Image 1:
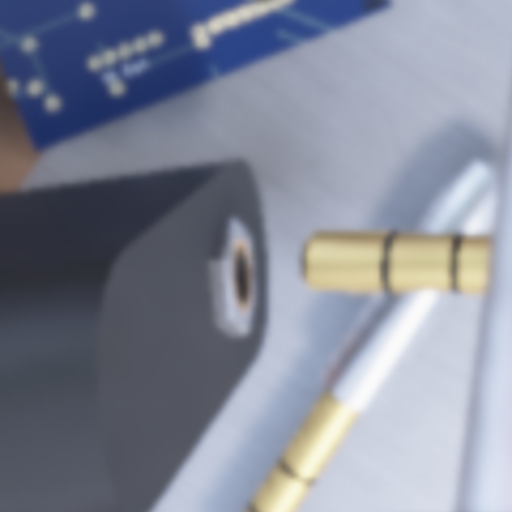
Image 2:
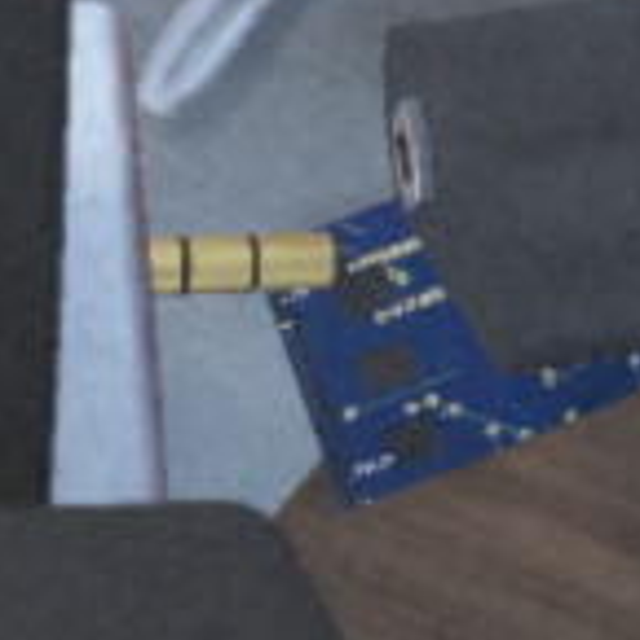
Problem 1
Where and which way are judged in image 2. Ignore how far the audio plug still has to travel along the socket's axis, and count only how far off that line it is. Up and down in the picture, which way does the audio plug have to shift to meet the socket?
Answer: Up
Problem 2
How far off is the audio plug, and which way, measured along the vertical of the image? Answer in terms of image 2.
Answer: 10.5 mm toward the bottom
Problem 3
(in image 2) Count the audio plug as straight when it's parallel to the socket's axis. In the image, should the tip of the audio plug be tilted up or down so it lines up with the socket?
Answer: up
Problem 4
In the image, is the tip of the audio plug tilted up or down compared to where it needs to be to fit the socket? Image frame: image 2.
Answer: down
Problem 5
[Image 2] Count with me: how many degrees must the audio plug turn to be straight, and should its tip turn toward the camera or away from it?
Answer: 9 degrees, toward the camera.
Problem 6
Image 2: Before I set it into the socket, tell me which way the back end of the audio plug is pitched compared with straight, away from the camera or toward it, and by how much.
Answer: Toward the camera by 9°
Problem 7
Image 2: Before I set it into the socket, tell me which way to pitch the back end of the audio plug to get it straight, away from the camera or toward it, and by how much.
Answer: Away from the camera by 9°
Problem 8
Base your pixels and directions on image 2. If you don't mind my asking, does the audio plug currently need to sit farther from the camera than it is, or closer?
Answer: farther
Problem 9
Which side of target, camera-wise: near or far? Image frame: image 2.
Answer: Near.
